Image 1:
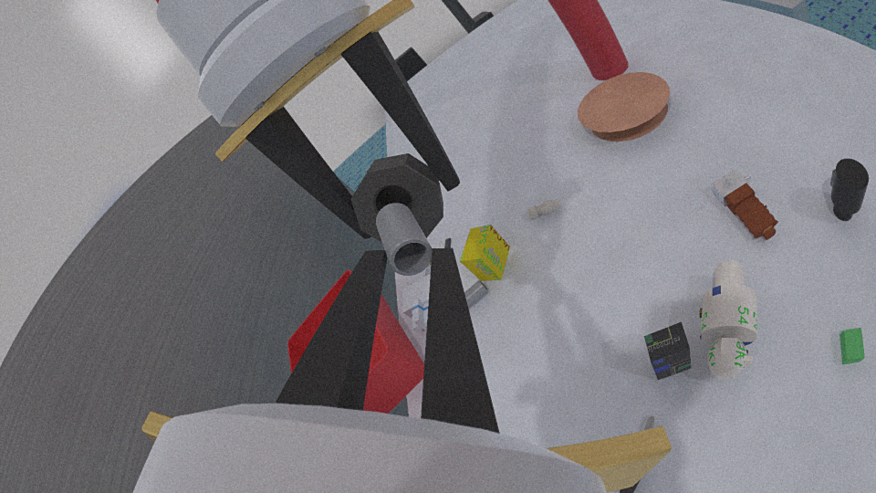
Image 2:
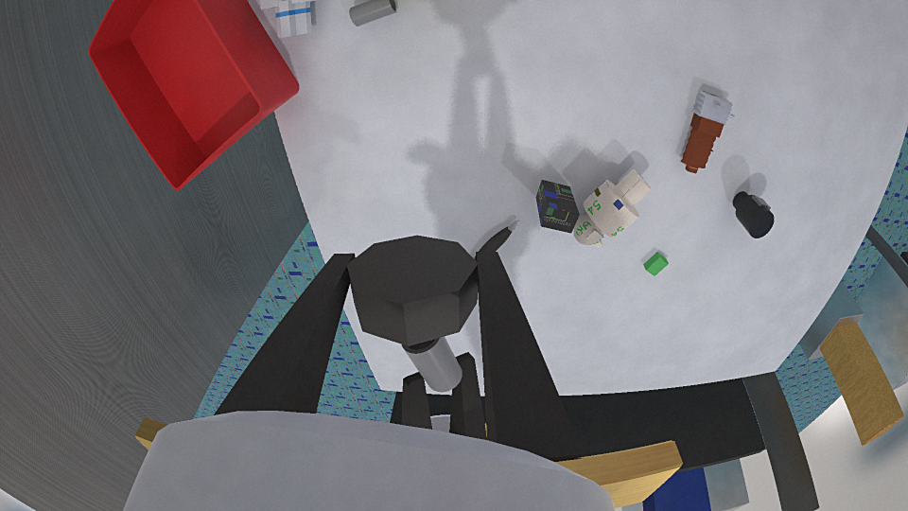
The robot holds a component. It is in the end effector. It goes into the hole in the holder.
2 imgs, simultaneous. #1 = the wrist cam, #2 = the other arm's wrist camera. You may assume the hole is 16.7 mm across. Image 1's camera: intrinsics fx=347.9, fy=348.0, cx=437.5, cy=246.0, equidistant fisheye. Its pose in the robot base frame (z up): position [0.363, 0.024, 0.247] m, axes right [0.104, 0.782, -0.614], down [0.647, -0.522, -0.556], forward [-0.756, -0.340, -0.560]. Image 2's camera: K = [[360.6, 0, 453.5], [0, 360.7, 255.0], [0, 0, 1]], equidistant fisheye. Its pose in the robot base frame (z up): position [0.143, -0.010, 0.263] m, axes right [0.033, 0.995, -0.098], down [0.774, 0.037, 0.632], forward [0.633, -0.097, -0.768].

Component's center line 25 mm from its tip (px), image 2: (441, 371)
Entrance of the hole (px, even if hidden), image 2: (413, 308)
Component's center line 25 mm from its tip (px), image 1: (408, 251)
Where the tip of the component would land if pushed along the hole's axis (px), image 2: (417, 305)
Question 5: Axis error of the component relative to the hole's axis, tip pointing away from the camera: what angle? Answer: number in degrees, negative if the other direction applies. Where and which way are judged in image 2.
-8
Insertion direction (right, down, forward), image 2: [-0.01, -0.88, -0.48]
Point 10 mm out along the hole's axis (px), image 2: (415, 331)
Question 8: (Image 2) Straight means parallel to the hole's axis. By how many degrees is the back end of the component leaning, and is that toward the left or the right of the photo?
17°, toward the right.
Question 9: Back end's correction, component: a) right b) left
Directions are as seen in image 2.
b
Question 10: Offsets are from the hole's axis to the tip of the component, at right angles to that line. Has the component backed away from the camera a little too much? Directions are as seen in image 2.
Yes
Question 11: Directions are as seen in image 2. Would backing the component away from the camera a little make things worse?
Yes
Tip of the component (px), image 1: (394, 220)
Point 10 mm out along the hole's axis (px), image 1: (390, 214)
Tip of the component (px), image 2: (420, 336)
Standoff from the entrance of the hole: 14 mm
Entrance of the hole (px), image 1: (393, 204)
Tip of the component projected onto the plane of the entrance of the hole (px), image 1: (398, 205)
